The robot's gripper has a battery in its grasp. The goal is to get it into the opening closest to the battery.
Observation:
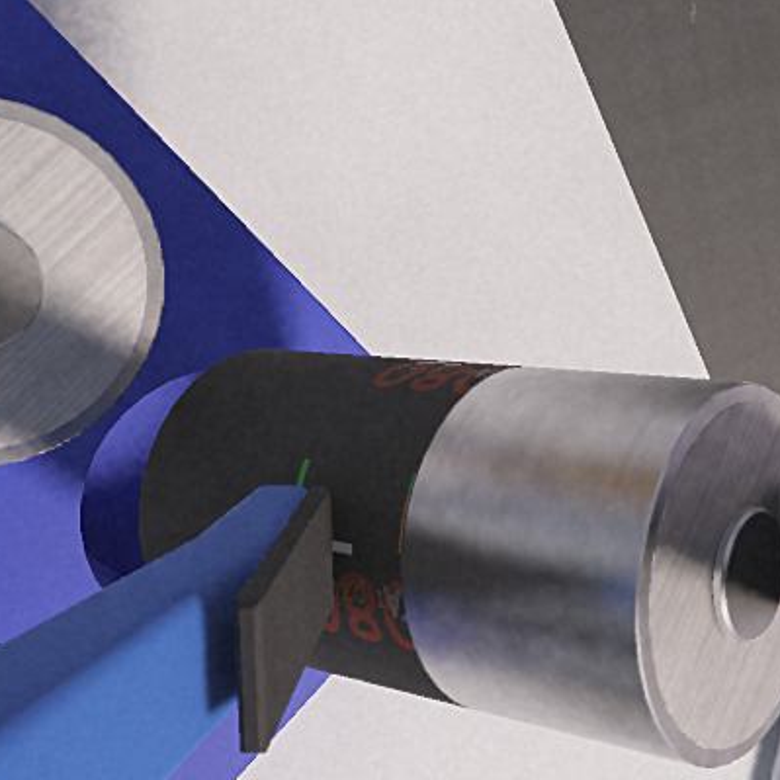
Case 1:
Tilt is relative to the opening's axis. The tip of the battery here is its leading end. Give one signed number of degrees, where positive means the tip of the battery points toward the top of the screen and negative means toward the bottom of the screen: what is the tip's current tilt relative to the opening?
-2.4
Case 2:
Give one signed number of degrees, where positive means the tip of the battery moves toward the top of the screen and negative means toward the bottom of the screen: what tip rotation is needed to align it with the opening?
2.4
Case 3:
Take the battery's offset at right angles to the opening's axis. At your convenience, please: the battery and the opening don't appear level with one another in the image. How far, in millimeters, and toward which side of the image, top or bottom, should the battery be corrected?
Toward the bottom, 5.1 mm
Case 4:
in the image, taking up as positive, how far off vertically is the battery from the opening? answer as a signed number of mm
+5.1 mm
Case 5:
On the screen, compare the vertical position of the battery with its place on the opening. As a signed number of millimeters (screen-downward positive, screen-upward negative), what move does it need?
+5.1 mm
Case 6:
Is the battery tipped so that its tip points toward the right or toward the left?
Its tip points toward the left.
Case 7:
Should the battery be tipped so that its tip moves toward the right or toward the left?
Its tip should move toward the right.
